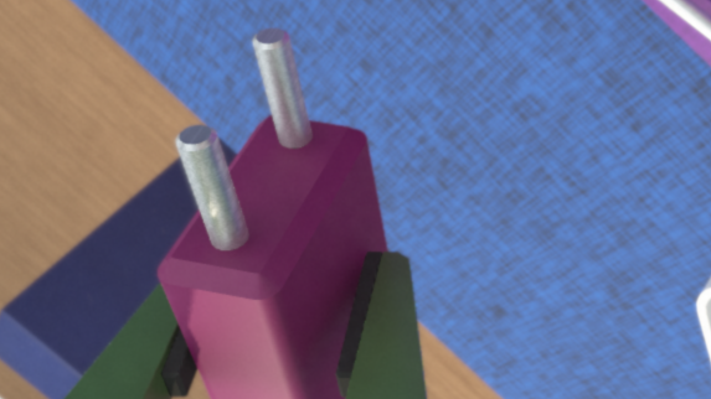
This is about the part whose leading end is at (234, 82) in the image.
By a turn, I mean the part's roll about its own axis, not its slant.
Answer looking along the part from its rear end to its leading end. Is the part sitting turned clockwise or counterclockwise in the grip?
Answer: Counterclockwise
